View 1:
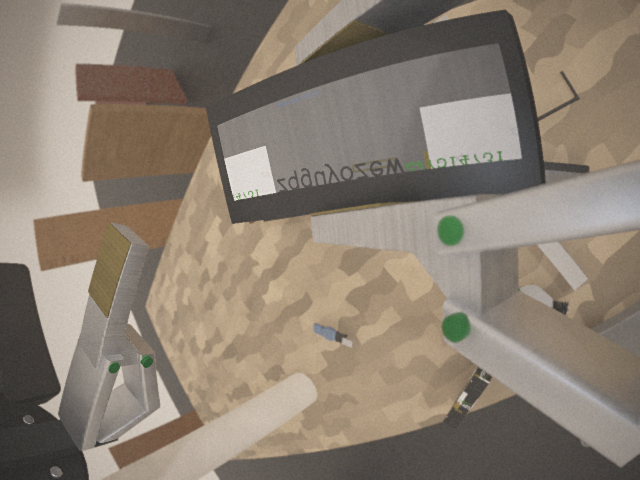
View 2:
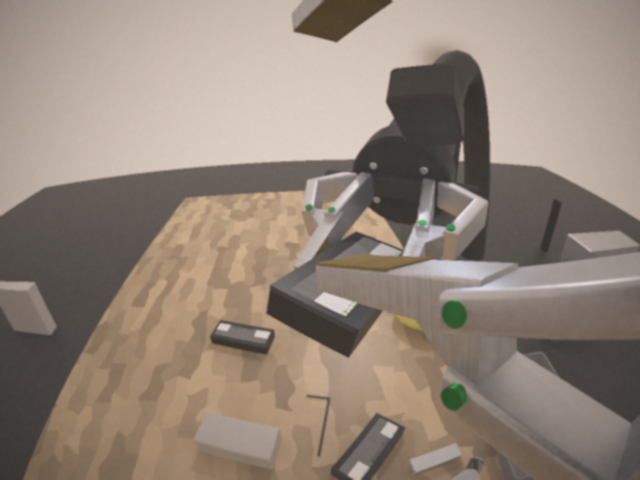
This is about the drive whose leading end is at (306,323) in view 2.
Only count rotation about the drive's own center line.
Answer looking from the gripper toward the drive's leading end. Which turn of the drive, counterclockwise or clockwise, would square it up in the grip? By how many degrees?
12° clockwise
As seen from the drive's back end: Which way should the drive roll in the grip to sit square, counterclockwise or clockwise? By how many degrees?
12° clockwise
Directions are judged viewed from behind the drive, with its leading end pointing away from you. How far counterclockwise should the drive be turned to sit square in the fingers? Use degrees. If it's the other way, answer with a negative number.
-12
